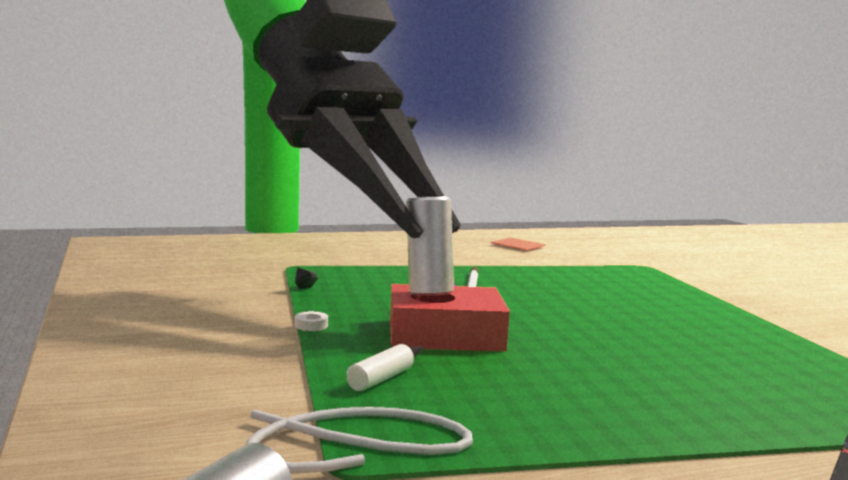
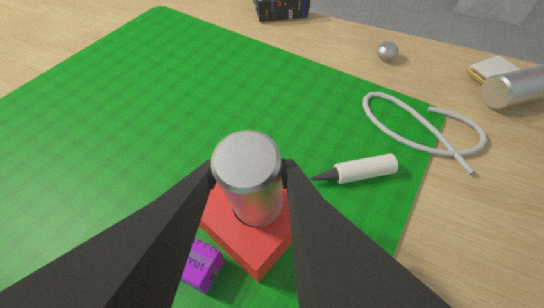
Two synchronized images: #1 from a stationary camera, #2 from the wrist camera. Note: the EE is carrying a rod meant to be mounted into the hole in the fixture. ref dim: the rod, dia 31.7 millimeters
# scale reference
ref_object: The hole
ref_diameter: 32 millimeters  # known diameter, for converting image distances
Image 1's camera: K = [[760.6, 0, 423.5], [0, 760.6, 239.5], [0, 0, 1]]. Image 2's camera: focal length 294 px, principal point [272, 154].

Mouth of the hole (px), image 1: [433, 296]
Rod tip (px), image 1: [431, 293]
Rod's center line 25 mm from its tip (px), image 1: [430, 257]
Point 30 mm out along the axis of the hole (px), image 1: [435, 255]
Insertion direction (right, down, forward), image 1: [-0.05, 0.98, 0.20]
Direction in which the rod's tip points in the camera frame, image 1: [0.04, 1.00, 0.04]
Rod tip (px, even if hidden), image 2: [258, 202]
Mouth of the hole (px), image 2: [256, 204]
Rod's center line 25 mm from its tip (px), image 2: [254, 189]
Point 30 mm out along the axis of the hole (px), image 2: [254, 180]
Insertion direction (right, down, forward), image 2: [0.00, 0.59, 0.81]
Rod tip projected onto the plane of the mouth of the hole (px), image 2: [258, 204]
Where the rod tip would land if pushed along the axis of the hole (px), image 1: [431, 297]

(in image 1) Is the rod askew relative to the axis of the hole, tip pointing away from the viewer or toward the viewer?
Toward

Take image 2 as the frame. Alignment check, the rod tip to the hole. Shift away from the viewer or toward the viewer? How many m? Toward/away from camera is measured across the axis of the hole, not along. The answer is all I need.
0.0002 m away

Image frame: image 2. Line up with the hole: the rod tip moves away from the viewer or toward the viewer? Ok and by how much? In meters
0.0002 m away
